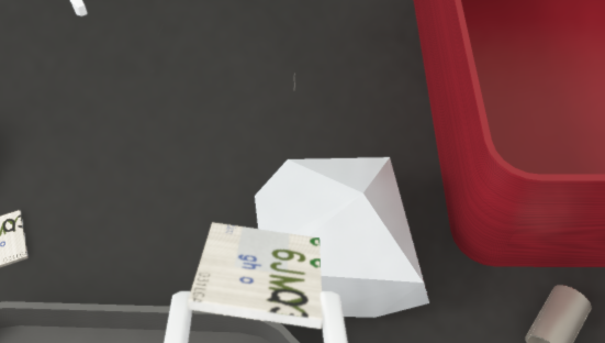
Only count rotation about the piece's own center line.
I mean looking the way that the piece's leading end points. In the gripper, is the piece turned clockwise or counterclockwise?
Clockwise

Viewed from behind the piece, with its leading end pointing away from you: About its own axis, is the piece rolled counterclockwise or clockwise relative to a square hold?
Clockwise

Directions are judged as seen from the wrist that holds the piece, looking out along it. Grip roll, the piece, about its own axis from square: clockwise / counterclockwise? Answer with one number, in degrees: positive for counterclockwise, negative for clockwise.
-7

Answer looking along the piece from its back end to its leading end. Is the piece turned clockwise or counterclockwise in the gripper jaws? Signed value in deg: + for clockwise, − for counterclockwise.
7
